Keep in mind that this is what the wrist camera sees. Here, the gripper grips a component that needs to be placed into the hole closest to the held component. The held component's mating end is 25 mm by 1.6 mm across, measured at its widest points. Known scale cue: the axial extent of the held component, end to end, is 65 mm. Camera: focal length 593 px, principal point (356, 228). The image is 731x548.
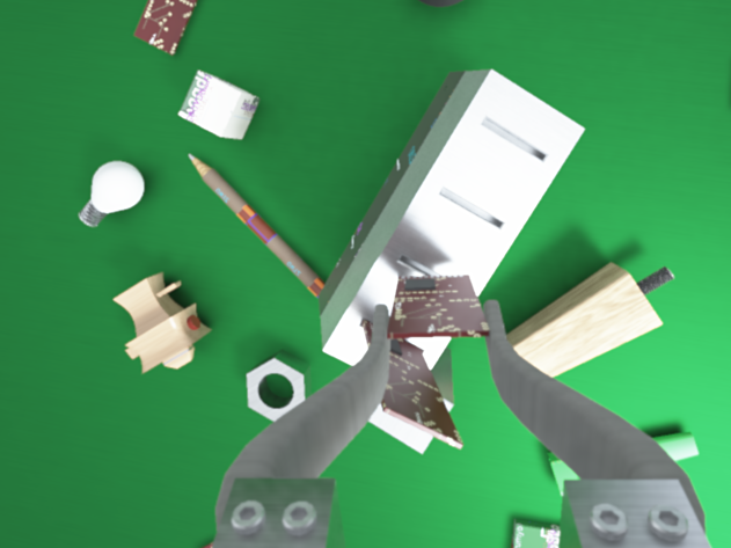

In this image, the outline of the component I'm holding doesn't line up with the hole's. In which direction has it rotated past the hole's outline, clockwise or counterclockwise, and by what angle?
Counterclockwise, 33.7°.

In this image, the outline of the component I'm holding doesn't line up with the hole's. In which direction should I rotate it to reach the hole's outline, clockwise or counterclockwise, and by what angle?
Clockwise, 33.7°.

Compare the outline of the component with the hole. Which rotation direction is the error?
Counterclockwise

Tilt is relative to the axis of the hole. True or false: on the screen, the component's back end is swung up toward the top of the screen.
True

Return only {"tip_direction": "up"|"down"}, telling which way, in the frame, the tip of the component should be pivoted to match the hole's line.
{"tip_direction": "up"}

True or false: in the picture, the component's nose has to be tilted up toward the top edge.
True

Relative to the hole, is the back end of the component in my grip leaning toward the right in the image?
No

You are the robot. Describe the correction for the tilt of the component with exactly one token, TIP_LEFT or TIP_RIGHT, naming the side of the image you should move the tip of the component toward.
TIP_LEFT

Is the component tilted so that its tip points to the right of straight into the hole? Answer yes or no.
yes
